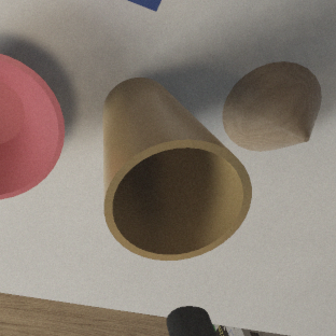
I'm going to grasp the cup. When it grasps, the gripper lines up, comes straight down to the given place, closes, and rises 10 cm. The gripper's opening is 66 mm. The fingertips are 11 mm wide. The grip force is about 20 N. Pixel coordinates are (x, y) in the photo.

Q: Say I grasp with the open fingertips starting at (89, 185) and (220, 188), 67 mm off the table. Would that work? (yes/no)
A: yes
